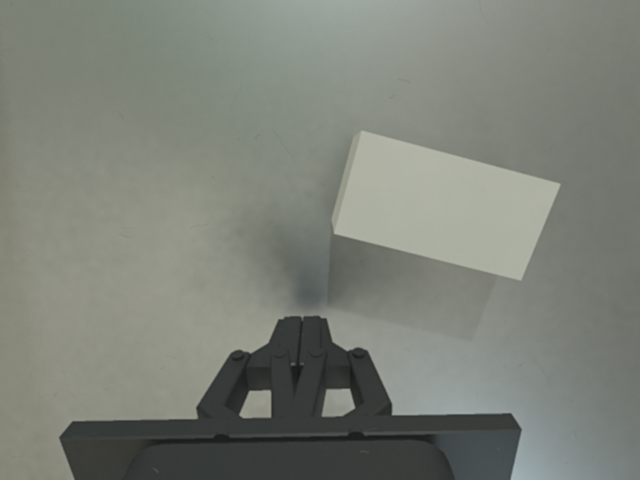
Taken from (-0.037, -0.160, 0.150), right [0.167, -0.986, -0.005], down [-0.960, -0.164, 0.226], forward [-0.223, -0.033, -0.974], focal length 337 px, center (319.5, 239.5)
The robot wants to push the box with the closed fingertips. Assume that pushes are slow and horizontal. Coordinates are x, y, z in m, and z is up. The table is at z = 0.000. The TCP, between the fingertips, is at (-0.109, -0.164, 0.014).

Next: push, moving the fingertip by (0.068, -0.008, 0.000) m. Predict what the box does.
It slides, and turns clockwise by about 35° (seen from above).

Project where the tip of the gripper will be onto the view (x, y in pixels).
(350, 177)

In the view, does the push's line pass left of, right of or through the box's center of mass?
Left of it

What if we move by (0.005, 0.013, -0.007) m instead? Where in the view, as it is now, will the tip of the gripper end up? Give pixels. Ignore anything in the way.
(277, 307)

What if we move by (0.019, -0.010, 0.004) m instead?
(332, 294)

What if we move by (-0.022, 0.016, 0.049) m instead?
(233, 458)

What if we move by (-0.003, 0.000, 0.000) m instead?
(302, 333)
